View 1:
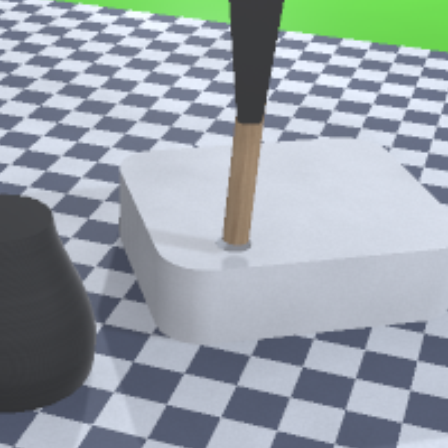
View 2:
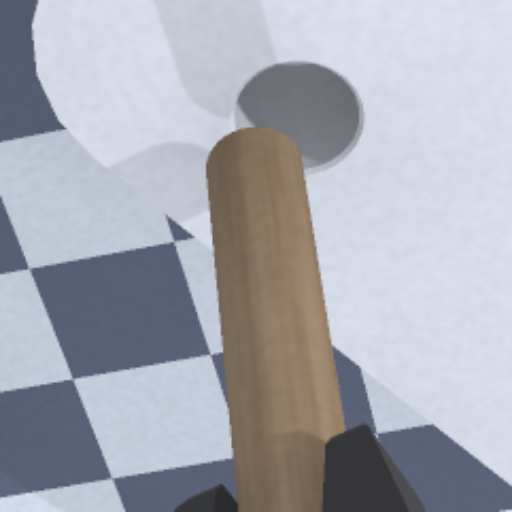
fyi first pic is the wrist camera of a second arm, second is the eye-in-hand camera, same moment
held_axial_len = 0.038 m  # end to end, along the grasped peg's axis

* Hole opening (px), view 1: (233, 243)
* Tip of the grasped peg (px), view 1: (235, 239)
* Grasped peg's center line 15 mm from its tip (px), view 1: (243, 176)
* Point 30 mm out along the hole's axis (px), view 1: (243, 117)
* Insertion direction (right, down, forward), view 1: [-0.03, 0.83, 0.56]
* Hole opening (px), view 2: (296, 119)
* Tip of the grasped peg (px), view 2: (254, 167)
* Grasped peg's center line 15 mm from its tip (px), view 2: (274, 323)
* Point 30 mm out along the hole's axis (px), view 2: (308, 450)
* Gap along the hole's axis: 3 mm
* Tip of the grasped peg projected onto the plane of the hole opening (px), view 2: (254, 143)
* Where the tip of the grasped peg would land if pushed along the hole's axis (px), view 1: (234, 250)
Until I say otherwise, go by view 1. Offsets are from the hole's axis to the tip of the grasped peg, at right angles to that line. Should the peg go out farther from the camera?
Yes
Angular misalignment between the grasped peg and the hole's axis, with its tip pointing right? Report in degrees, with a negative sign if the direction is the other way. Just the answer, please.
-2.1
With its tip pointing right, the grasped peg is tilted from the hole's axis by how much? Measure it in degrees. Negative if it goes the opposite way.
-2.1
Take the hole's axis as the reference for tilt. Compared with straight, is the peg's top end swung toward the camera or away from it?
The top end is swung away from the camera.
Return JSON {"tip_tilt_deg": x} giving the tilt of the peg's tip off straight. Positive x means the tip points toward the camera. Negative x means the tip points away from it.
{"tip_tilt_deg": 3.5}
